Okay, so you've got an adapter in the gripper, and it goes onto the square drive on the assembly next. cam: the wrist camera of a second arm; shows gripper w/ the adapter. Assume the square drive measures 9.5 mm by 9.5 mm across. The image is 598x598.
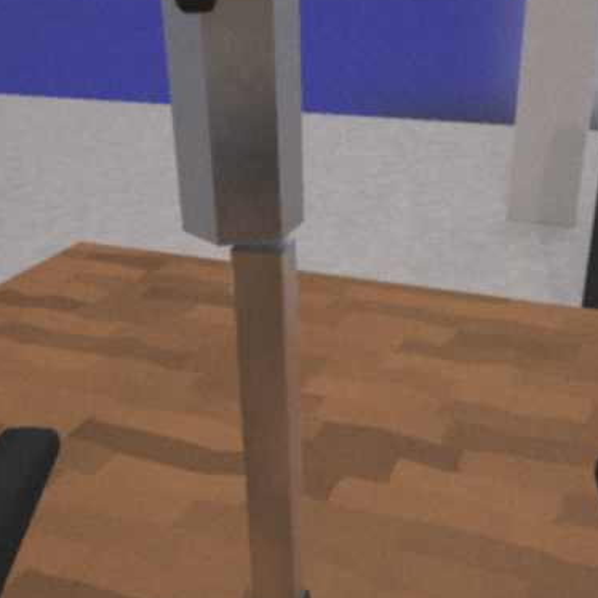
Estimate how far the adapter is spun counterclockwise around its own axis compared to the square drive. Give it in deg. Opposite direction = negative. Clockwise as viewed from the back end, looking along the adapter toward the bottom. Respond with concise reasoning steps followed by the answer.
Across its bottom, its midline runs from [196, 222] to [293, 232]
Matched to the square drive, that would run from [194, 224] to [295, 230]
So it's rolled about 7° clockwise
Final answer: -7
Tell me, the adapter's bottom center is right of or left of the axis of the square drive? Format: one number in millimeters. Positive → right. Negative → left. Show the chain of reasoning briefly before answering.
Bottom at [244, 227], square drive at [263, 243]
Gap along the axis ≈ 2.5 mm
Pushed straight on, it lands at [244, 240]
Its miss has a component of 18.1 px left
Scale that way ≈ 5.75 px/mm
Offset = 18.1 / 5.75 = 3.1 mm
Final answer: -3.1
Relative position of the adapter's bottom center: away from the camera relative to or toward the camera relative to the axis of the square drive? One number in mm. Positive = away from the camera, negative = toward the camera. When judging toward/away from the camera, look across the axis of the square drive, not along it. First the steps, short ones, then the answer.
Bottom at [244, 227], square drive at [263, 243]
Gap along the axis ≈ 2.5 mm
Pushed straight on, it lands at [244, 240]
Its miss has a component of 3.5 px away from the camera
Scale that way ≈ 1.9 px/mm
Offset = 3.5 / 1.9 = 1.8 mm
Final answer: 1.8
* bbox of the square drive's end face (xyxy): [228, 233, 296, 254]
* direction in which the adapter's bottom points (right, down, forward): [0.02, 0.88, 0.47]
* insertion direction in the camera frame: [0.02, 0.88, 0.47]
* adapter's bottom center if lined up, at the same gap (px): [262, 229]
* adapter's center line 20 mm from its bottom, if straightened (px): [237, 108]
